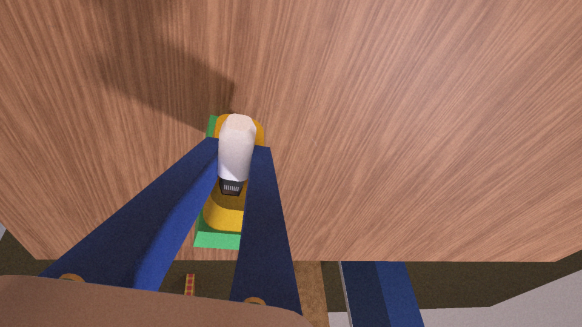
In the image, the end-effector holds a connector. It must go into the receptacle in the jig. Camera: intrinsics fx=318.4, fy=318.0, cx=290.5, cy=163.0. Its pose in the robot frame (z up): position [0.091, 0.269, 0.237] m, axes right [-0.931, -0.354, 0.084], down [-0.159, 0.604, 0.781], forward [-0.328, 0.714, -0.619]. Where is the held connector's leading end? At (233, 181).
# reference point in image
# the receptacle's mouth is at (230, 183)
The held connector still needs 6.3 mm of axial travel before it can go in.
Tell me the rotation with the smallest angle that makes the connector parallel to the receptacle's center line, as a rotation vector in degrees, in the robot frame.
[-7, 0, -9]
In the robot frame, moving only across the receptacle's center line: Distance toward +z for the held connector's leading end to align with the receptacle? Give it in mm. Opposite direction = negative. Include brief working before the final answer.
Move to the right ≈ -0.9 mm, along [-0.96, 0.00, 0.27]
Move away from the viewer ≈ 2.4 mm, along [-0.27, 0.00, -0.96]
z: -0.9 × 0.27 + 2.4 × -0.96 = -2.5 mm
=> -2.5
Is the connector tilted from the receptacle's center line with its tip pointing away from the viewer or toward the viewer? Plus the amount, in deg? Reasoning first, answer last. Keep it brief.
Tip at (233, 181)
30 mm back along its center line: (237, 141)
If it were straight, that would be at (246, 148)
The difference has a component of 3.2 px away from the viewer
At about 1.41 px/mm, that's 3.2 / 1.41 = 2.3 mm
Its back end leans asin(2.3 / 30) = 4° that way, so its tip points toward the viewer
=> toward, 4°
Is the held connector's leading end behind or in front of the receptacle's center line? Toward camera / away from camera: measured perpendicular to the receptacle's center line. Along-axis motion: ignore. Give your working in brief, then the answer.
Tip at (233, 181), receptacle at (230, 183)
Gap along the axis ≈ 6.3 mm
Pushed straight in, it lands at (231, 187)
Its miss has a component of 3.3 px toward the viewer
Scale that way ≈ 1.37 px/mm
Offset = 3.3 / 1.37 = 2.4 mm
=> in front
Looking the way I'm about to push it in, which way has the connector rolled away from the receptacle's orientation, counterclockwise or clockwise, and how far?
Clockwise, 10°.
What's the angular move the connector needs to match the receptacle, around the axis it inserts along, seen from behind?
10 degrees counterclockwise
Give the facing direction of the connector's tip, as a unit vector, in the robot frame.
[-0.16, 0.98, 0.12]
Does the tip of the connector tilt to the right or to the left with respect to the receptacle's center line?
right
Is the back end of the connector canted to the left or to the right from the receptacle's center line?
left
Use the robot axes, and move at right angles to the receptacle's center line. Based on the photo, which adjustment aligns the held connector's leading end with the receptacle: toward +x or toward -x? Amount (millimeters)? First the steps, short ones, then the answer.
Move to the right ≈ -0.9 mm, along [-0.96, 0.00, 0.27]
Move away from the viewer ≈ 2.4 mm, along [-0.27, 0.00, -0.96]
x: -0.9 × -0.96 + 2.4 × -0.27 = 0.2 mm
=> +x, 0.2 mm
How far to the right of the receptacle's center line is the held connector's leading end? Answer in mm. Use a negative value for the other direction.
+0.9
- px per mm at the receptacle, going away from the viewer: 1.4
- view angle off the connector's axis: 43°
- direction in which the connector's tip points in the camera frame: [-0.19, 0.71, 0.68]
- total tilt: 12°
